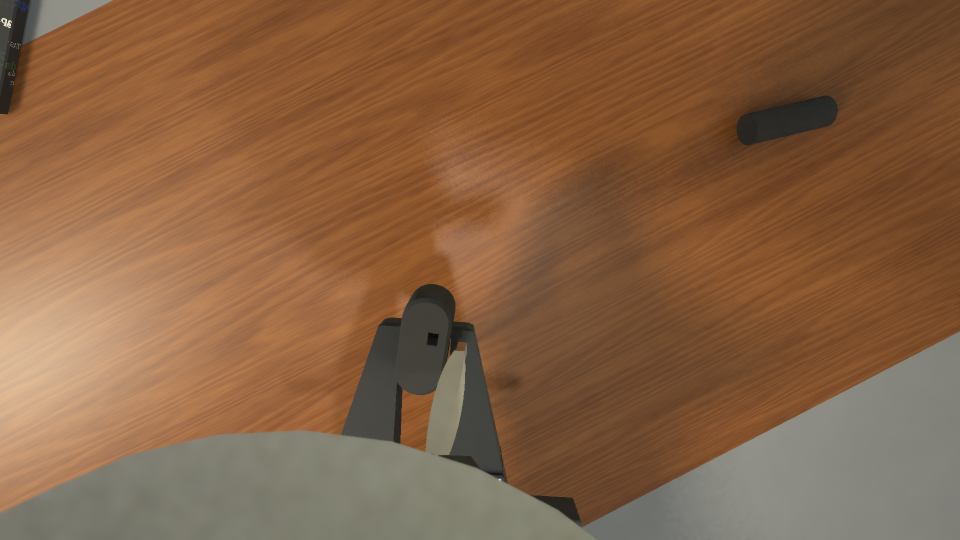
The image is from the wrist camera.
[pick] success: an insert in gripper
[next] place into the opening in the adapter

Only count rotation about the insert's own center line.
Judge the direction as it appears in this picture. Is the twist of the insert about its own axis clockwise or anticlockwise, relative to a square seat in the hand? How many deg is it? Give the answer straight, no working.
anticlockwise, 3°
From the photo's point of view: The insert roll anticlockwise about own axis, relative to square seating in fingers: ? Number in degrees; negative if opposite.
3
